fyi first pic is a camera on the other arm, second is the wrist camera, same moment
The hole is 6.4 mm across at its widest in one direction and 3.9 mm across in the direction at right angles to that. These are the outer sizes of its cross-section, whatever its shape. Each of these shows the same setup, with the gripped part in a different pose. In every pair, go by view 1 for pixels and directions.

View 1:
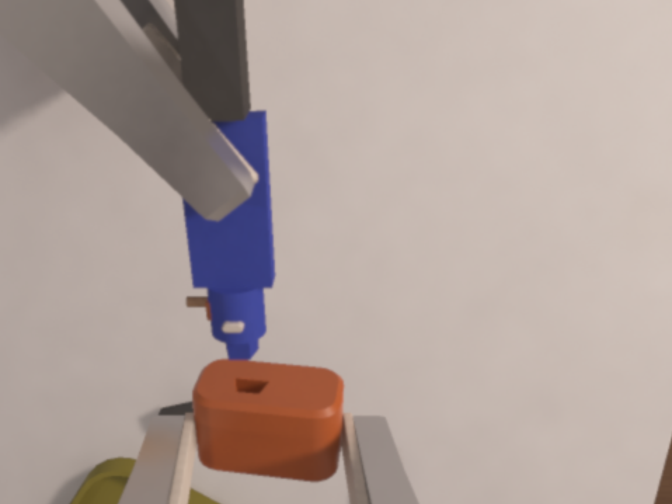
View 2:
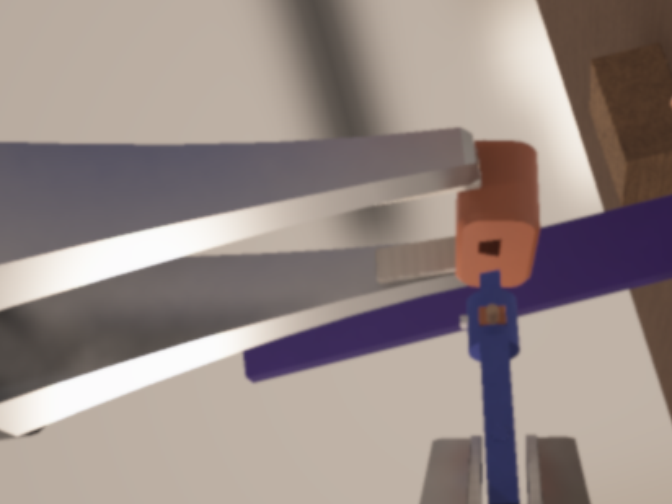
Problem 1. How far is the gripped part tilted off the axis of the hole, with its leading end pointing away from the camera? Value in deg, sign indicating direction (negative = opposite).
-3
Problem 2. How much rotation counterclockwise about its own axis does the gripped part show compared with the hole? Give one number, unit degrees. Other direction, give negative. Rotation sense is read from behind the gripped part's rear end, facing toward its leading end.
4
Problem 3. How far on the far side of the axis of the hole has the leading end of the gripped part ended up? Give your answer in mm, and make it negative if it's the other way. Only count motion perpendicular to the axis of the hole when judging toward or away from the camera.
0.2
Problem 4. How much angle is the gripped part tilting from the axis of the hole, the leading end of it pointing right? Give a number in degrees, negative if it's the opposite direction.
2
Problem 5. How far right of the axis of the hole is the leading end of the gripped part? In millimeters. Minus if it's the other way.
-1.3
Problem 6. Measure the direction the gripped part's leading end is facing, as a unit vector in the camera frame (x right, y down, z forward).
[0.06, 0.87, 0.49]

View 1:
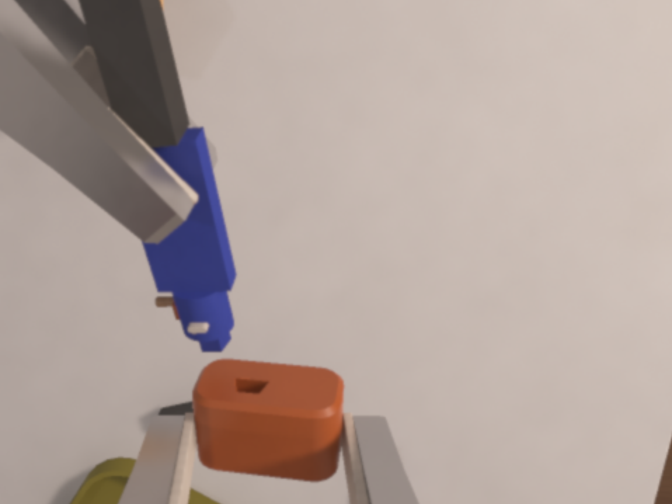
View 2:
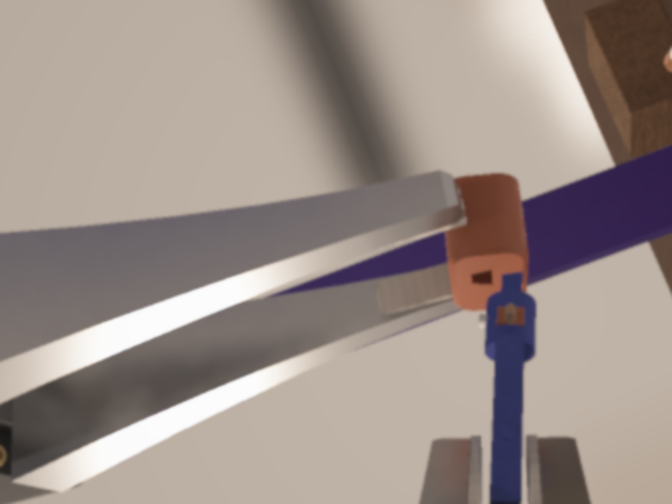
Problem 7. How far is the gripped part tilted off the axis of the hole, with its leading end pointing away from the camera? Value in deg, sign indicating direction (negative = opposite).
6
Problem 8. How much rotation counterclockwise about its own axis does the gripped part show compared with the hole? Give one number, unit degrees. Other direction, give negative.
0
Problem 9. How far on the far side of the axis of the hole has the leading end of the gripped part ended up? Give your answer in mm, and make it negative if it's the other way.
6.8
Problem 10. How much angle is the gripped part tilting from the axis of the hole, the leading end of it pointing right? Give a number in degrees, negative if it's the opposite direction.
8
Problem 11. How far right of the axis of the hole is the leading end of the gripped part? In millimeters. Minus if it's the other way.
-6.1
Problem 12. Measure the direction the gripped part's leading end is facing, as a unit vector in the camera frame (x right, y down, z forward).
[0.15, 0.77, 0.62]

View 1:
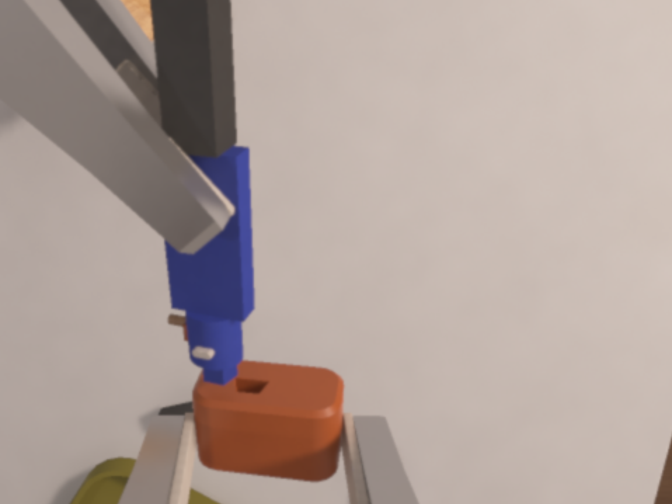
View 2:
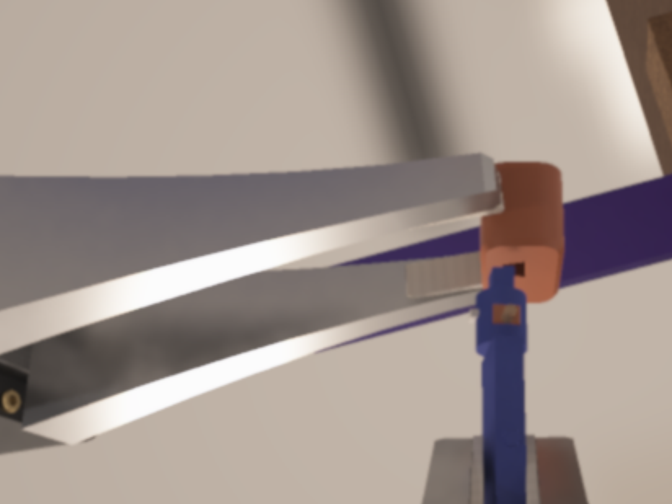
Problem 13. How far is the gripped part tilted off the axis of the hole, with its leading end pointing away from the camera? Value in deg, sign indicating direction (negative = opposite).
-1
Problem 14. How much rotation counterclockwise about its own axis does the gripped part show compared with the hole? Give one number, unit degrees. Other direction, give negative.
-11
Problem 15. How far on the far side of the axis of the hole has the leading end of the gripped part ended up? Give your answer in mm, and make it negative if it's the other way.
-1.0
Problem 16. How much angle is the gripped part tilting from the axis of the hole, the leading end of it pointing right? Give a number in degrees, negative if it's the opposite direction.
0
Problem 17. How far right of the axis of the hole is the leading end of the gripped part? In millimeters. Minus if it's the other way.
-5.6
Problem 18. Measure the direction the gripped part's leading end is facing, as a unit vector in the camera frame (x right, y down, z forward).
[0.02, 0.85, 0.52]

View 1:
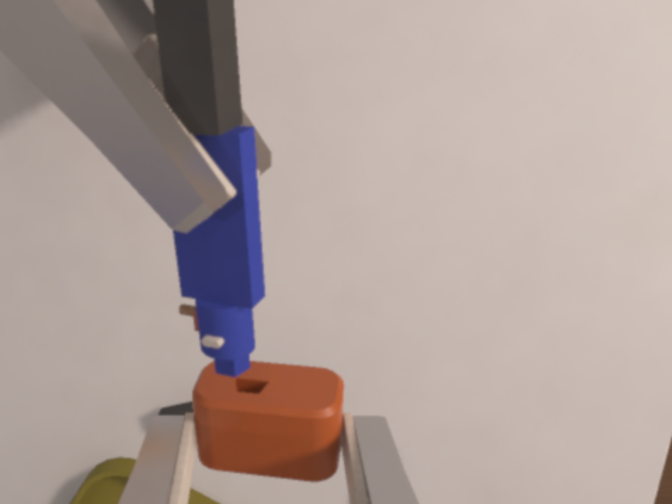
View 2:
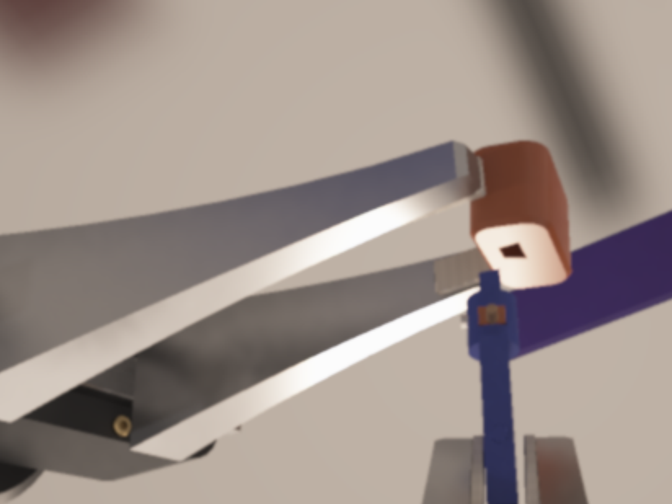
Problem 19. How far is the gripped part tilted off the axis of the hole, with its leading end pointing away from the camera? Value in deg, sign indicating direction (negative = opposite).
-4
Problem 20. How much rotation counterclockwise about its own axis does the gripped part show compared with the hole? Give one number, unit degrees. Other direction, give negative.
-14
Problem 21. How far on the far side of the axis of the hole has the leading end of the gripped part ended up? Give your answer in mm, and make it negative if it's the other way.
-2.8
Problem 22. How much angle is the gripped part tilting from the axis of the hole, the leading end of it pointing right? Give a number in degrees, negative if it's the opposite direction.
2
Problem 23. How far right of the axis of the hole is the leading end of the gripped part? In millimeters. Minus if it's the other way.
-3.3
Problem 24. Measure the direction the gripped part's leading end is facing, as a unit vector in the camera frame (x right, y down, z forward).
[0.06, 0.88, 0.48]

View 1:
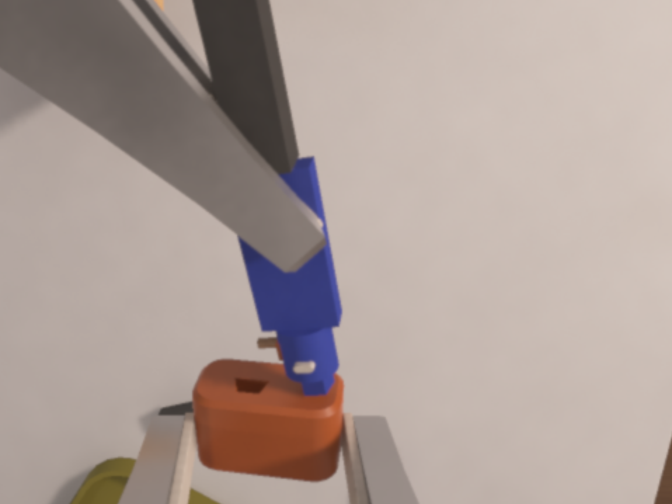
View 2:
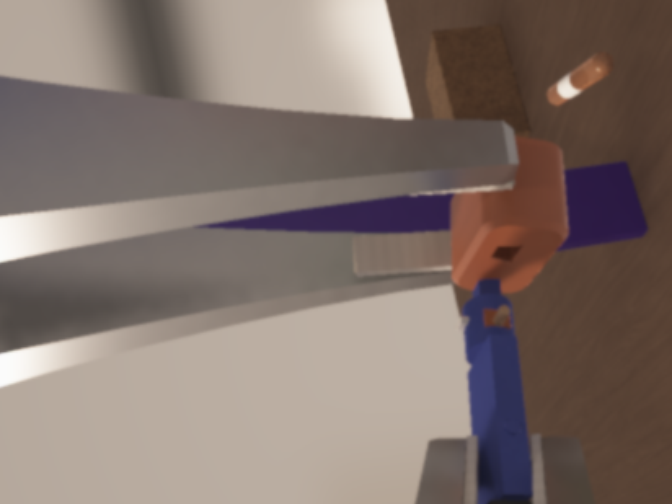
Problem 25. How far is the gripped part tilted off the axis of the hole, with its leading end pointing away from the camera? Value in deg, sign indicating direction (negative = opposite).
-1
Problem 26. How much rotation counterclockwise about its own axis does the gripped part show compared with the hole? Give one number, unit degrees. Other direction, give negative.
-1
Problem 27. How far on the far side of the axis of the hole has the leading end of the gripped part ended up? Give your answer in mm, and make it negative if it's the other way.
-2.1
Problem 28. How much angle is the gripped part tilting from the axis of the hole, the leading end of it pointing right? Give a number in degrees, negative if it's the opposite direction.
11
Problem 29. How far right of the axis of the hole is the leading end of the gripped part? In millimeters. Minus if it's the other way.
11.9
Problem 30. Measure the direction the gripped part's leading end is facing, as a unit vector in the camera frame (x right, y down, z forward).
[0.21, 0.84, 0.51]

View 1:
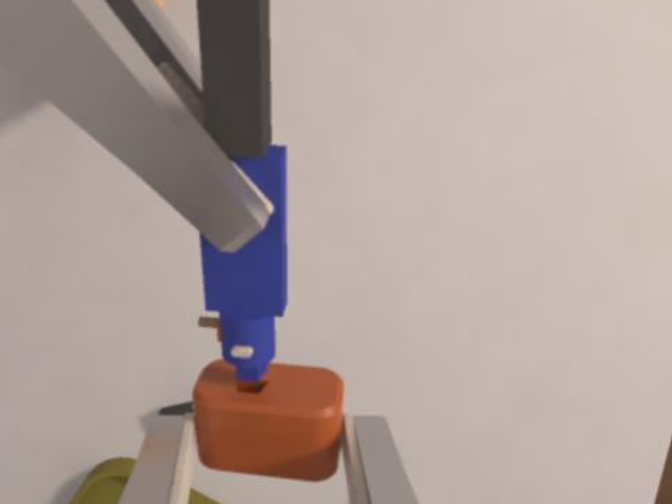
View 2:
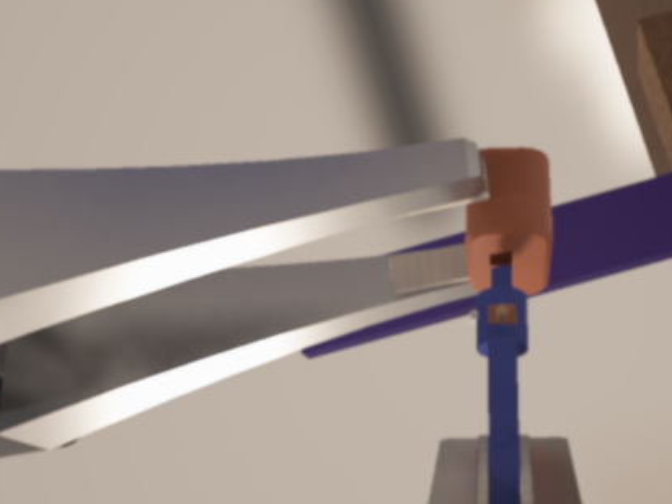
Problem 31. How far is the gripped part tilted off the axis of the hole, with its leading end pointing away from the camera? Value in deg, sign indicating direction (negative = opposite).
0
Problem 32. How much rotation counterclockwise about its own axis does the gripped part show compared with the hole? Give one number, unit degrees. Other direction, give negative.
0
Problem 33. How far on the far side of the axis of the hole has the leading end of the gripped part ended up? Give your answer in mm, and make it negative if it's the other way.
0.0
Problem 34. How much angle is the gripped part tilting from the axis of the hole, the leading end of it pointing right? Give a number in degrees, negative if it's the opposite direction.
0
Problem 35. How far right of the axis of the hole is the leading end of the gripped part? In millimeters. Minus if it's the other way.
0.0
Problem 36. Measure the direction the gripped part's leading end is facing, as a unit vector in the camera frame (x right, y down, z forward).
[0.02, 0.84, 0.54]
